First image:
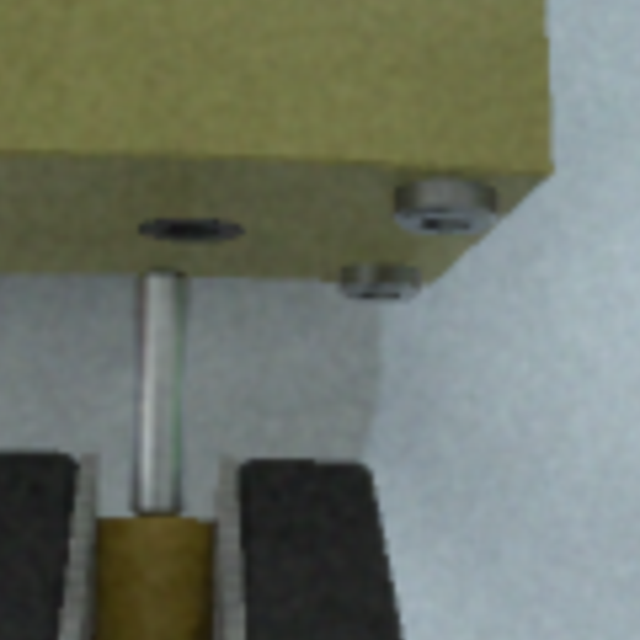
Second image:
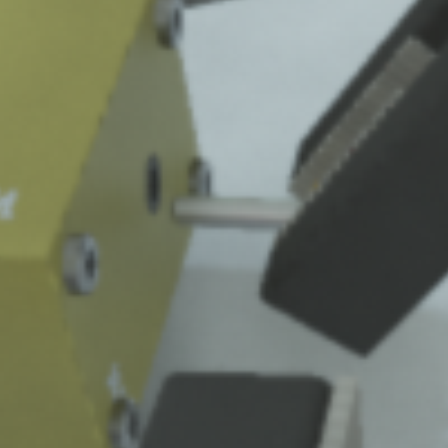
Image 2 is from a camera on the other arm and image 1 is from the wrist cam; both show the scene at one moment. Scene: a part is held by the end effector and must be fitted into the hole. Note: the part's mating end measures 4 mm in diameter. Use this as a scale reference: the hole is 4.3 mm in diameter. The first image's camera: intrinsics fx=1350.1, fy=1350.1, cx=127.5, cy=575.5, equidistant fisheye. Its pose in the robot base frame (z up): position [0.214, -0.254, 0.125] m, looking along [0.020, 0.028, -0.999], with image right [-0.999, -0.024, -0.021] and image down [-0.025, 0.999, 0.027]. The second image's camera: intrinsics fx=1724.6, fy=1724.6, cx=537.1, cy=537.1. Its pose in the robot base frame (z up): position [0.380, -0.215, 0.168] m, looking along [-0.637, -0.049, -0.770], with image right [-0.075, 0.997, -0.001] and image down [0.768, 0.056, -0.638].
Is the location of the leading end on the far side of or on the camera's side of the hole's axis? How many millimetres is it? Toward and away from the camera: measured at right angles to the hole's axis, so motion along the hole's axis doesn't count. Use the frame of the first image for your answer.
Far side, 2 mm
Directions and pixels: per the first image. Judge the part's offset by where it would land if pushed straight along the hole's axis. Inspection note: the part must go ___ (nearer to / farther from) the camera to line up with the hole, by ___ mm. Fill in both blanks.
Nearer to, 2 mm
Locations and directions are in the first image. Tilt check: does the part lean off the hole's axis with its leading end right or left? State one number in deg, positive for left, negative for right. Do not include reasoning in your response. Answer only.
0
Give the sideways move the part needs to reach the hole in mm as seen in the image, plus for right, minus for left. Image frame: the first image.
+2 mm
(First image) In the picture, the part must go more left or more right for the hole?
More right
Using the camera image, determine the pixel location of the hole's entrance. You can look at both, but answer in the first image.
[191, 230]
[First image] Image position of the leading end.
[163, 272]
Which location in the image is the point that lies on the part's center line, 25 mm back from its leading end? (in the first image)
[153, 615]
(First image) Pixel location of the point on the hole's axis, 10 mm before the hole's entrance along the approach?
[188, 367]
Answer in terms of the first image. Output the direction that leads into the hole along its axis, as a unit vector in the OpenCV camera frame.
[0.02, -1.00, -0.03]
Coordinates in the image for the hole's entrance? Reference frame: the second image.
[153, 184]
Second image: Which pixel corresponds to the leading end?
[174, 209]
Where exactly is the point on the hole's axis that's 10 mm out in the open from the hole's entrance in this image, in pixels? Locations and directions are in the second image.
[232, 188]
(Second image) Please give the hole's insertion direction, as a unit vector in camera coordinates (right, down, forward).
[-1.00, -0.06, 0.05]
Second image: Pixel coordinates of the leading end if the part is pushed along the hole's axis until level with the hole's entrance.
[153, 208]
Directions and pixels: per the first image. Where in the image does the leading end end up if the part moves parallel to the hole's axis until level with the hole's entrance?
[164, 236]
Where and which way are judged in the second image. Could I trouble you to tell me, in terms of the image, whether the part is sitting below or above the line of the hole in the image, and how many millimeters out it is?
Below, 3 mm
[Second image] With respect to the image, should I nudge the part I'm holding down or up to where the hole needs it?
up
